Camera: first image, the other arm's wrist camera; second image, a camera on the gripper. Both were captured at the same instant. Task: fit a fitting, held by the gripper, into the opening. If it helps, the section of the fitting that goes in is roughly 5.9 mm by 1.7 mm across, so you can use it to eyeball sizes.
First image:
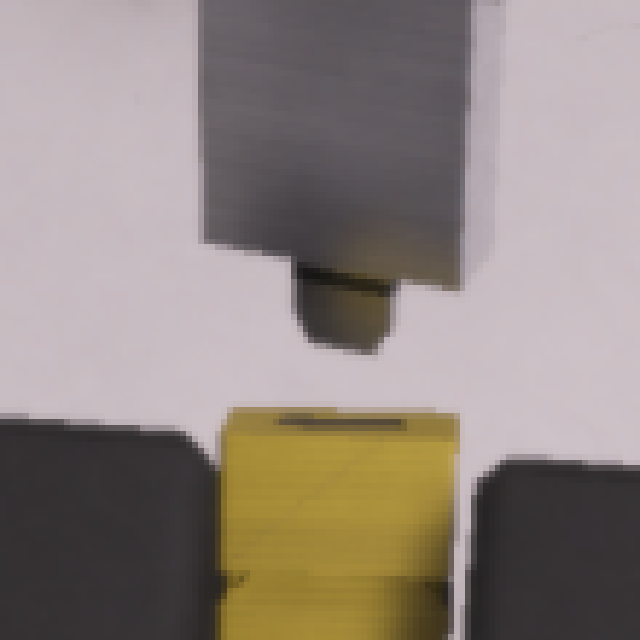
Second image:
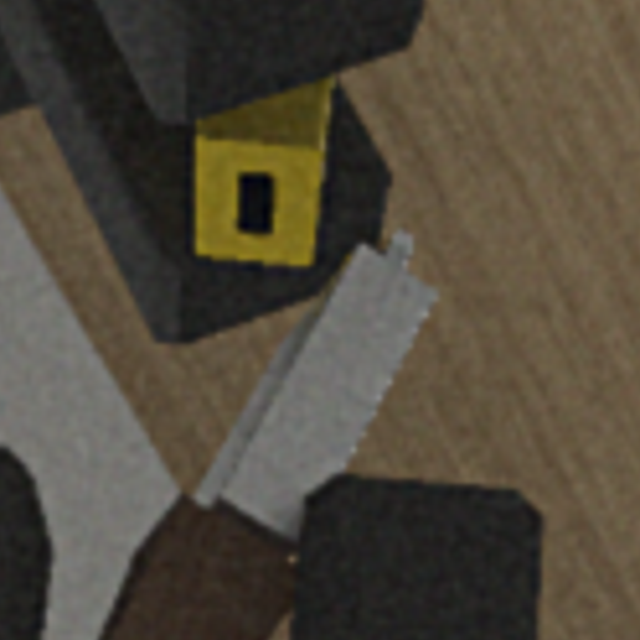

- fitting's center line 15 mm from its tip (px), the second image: (296, 428)
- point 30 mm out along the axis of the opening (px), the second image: (202, 614)
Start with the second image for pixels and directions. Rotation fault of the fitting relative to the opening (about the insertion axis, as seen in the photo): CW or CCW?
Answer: CW
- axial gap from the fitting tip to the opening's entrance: 2.6 mm
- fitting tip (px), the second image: (395, 248)
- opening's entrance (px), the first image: (341, 422)
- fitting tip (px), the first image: (344, 345)
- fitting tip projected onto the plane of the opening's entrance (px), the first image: (343, 391)
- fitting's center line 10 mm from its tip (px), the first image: (348, 181)
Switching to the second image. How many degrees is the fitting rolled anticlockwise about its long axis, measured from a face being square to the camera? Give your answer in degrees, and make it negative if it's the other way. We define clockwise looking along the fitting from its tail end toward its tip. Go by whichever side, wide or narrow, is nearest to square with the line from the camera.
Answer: -6
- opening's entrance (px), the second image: (256, 204)
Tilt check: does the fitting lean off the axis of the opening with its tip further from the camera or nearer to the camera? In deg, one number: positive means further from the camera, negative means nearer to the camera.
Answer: -1
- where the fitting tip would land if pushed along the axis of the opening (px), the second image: (398, 215)
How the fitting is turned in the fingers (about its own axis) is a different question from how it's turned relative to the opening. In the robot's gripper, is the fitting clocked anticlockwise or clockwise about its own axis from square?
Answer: clockwise
